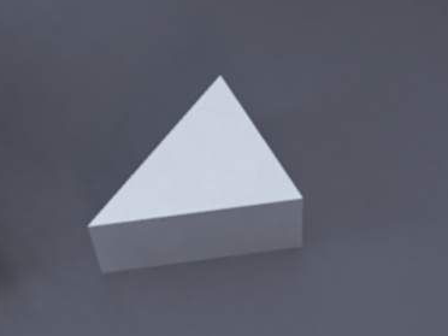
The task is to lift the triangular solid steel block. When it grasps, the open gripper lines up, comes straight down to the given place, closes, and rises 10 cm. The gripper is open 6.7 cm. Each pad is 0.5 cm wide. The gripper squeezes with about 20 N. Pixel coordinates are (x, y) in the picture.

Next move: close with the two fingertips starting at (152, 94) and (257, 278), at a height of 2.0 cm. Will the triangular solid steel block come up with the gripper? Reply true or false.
true
